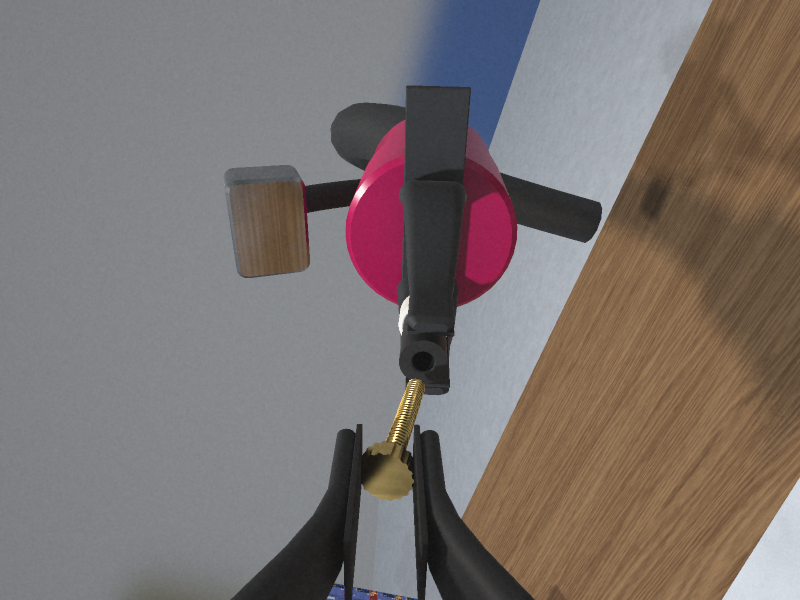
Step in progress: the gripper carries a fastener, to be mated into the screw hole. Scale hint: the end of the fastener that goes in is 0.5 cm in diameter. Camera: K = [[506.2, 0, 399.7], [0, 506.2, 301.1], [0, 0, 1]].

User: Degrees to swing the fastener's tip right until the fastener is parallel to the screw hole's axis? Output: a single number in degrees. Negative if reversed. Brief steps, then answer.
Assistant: Tip at (416, 385)
30 mm back along its center line: (392, 456)
If it were straight, that would be at (413, 459)
The difference has a component of 21.2 px left
At about 4.63 px/mm, that's 21.2 / 4.63 = 4.6 mm
Its tail end leans asin(4.6 / 30) = 9° that way, so its tip points right
Final answer: -9

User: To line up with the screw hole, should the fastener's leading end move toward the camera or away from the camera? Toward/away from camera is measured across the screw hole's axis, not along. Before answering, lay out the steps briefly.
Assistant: Tip at (416, 385), screw hole at (423, 362)
Gap along the axis ≈ 5.2 mm
Pushed straight in, it lands at (416, 375)
Its miss has a component of 13.8 px away from the camera
Scale that way ≈ 3.15 px/mm
Offset = 13.8 / 3.15 = 4.4 mm
Final answer: Toward
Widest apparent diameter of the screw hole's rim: 22 px
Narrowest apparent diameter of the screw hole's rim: 19 px
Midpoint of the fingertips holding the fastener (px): (387, 449)
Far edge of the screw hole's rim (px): (422, 372)
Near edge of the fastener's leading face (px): (416, 378)
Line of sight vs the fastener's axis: 32°
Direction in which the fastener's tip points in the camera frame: [0.21, -0.36, 0.91]
